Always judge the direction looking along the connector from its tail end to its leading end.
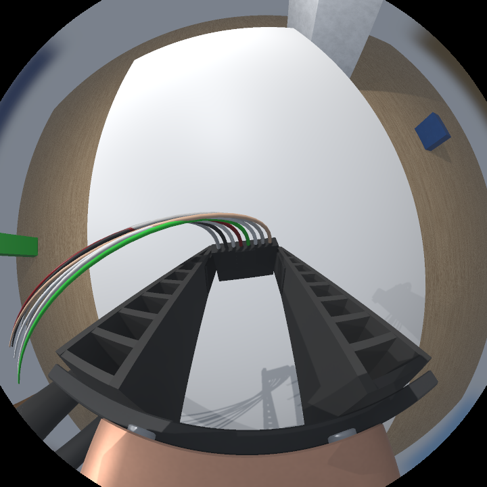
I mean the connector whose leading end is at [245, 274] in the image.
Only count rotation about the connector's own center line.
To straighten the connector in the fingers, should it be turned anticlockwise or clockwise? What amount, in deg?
clockwise, 9 deg
